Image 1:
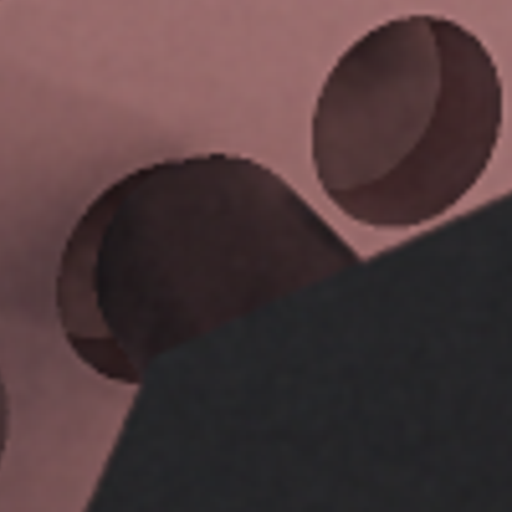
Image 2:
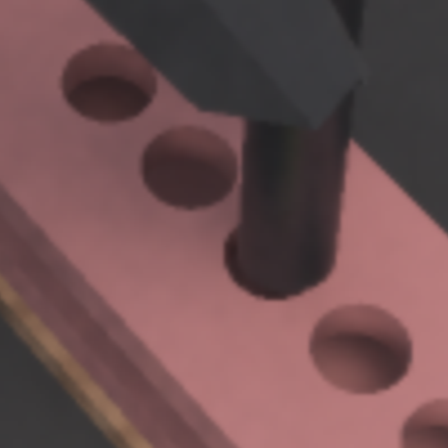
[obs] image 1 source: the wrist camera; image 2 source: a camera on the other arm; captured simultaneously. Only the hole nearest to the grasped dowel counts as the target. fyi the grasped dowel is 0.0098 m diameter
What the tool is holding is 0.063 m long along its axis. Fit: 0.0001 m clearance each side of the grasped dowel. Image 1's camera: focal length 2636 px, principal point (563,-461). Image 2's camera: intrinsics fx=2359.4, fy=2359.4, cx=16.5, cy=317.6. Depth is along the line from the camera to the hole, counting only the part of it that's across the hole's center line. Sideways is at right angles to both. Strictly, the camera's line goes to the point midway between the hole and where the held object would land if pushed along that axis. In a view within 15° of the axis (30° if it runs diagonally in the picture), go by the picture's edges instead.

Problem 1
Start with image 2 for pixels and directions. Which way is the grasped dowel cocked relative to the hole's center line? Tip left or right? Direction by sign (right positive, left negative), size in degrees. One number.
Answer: 3
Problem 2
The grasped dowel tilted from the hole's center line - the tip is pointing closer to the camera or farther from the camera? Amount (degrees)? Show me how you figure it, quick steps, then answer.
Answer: If it were straight, the grasped dowel would be seen about 30° from end-on
It's seen about 38° from end-on
Its tail end leans 38 - 30 = 8° farther from the camera, so its tip points closer to the camera
Answer: closer, 8 degrees
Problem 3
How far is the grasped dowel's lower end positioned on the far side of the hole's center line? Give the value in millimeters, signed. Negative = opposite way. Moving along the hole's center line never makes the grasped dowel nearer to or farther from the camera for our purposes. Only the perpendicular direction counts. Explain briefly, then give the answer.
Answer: Image 2: tip at (286,261), hole at (273,256)
Image 1: tip at (196,253), hole at (164,272)
Let g be the gap along the axis, d the offset away from image 2's camera, and s the offset to the right in image 2
s ≈ 1.3 mm
In image 2 it looks -0.4 mm out along the axis: 0.51 g + 0.86 d = -0.4
In image 1 it looks 0.6 mm out along the axis: 0.5 g - 0.83 d - 0.26 s = 0.6
Solving: g = 0.6 mm, d = -0.8 mm
Answer: -0.8
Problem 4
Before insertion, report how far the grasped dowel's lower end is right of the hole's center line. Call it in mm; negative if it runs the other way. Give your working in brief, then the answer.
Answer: Tip at (286,261), hole at (273,256)
Gap along the axis ≈ 0.6 mm
Pushed straight in, it lands at (285,264)
Its miss has a component of 13.3 px right
Scale that way ≈ 10.08 px/mm
Offset = 13.3 / 10.08 = 1.3 mm
Answer: 1.3
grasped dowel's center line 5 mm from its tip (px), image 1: (228,292)
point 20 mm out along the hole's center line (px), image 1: (368,440)
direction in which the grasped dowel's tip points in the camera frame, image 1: [-0.40, -0.08, 0.91]
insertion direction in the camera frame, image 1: [-0.52, -0.08, 0.85]
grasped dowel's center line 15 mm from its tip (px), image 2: (293,165)
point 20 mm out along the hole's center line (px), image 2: (291,147)
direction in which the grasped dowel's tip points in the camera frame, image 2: [0.04, 0.59, 0.81]
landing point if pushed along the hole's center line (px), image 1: (191,249)
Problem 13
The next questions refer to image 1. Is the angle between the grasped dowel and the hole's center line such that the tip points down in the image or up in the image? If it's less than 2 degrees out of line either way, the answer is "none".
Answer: up
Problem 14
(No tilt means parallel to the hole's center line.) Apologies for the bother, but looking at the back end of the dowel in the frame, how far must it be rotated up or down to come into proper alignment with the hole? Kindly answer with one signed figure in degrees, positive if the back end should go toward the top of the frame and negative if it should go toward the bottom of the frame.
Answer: +5°
